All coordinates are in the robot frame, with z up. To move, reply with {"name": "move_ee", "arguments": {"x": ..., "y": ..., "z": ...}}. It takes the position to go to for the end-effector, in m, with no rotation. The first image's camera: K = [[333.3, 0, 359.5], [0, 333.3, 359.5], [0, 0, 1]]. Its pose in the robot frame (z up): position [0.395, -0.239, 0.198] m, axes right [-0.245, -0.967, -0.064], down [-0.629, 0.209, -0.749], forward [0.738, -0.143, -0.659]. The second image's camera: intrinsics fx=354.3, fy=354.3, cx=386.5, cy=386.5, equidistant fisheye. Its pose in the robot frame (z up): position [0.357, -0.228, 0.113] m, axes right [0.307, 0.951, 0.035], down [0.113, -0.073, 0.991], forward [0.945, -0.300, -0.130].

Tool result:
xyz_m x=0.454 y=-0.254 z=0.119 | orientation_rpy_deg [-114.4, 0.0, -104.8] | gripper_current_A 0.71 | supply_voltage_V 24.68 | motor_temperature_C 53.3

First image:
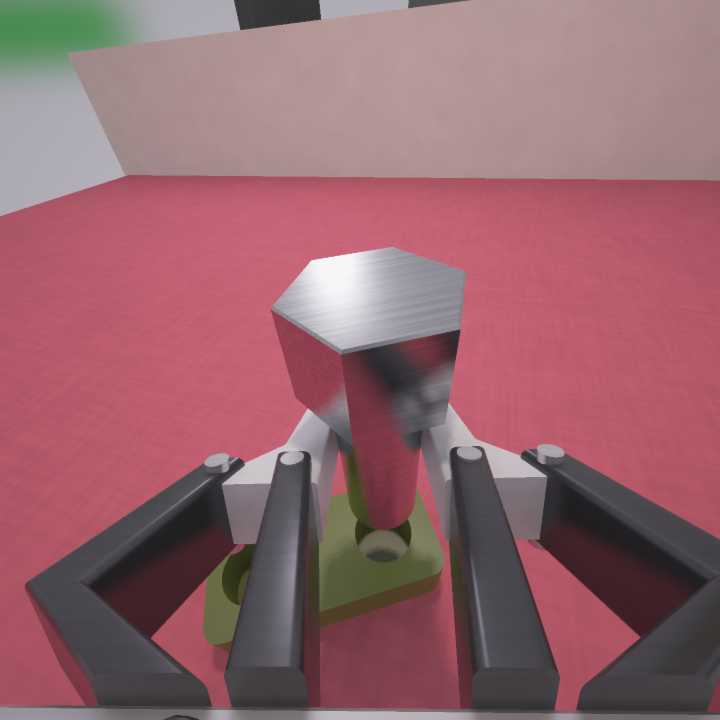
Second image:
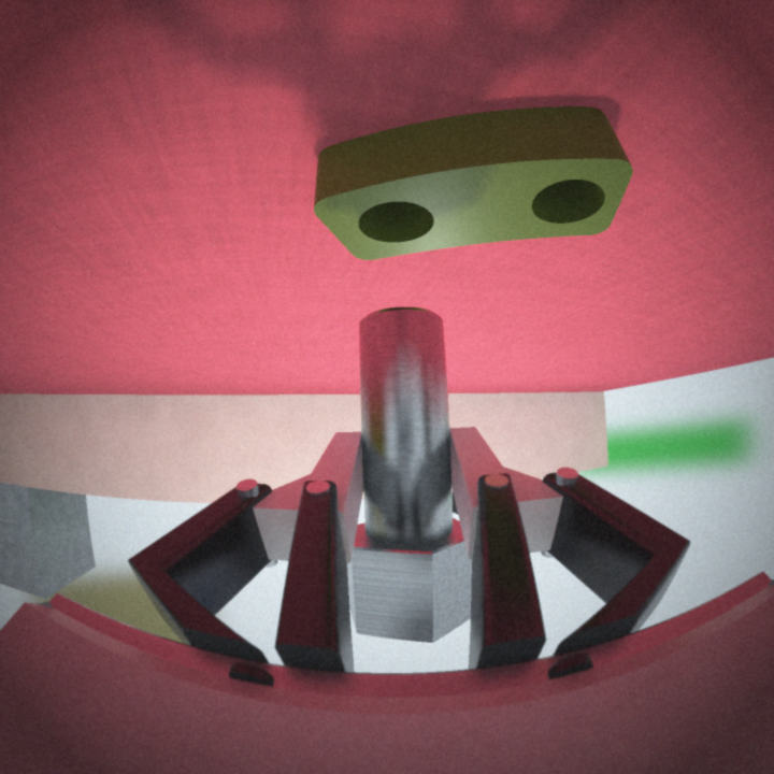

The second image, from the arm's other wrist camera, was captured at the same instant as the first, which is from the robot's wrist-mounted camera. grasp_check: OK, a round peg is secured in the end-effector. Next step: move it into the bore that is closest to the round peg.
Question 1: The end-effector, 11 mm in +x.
{"name": "move_ee", "arguments": {"x": 0.465, "y": -0.254, "z": 0.119}}
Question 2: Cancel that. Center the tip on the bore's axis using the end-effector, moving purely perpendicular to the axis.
{"name": "move_ee", "arguments": {"x": 0.455, "y": -0.254, "z": 0.119}}
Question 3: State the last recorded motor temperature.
53.3 C
